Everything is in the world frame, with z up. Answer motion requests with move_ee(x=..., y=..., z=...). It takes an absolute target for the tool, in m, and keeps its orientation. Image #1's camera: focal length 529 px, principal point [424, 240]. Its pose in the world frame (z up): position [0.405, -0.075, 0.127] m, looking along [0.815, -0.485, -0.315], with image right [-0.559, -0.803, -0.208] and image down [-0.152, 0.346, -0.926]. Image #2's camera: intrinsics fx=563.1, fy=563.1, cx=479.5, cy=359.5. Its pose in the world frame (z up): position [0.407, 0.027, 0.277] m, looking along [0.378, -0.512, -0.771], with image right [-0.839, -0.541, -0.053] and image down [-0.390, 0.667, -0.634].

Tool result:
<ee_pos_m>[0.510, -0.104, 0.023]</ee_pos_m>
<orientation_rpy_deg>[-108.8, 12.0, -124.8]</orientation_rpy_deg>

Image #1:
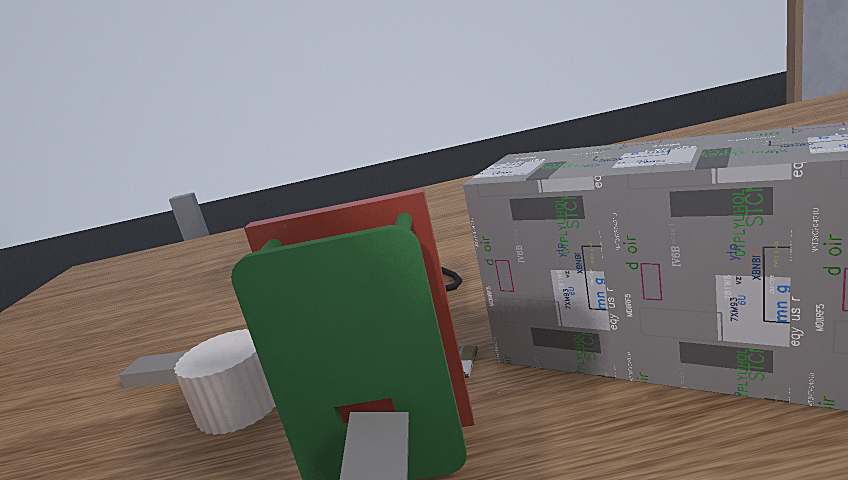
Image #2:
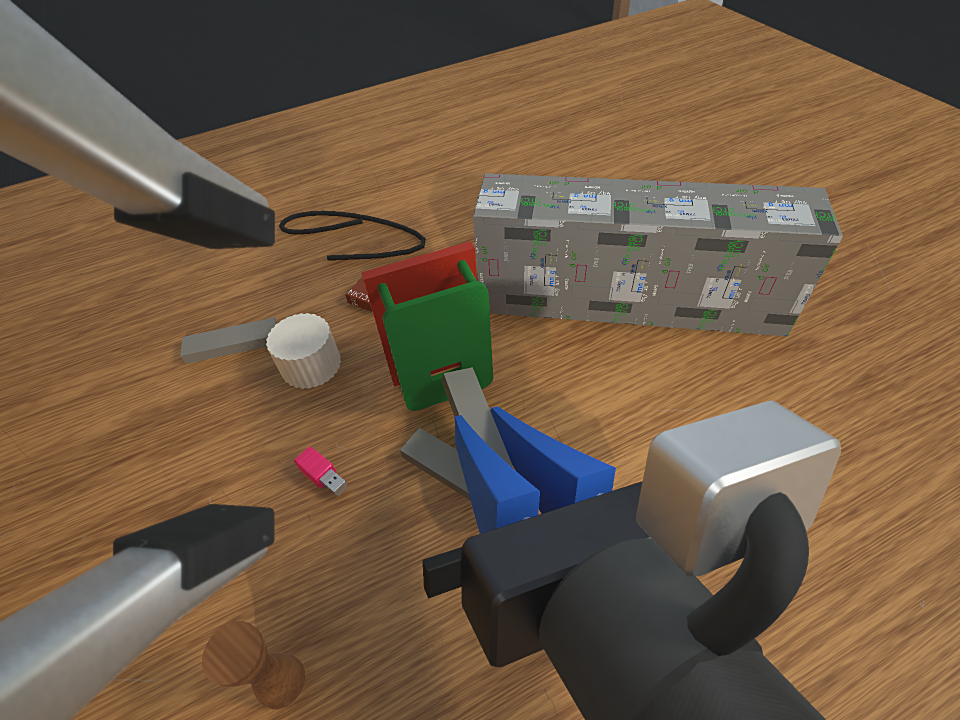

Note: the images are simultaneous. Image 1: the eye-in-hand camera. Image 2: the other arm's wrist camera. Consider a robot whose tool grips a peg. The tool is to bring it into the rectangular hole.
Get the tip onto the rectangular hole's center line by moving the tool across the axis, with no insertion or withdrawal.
move_ee(x=0.513, y=-0.100, z=0.023)
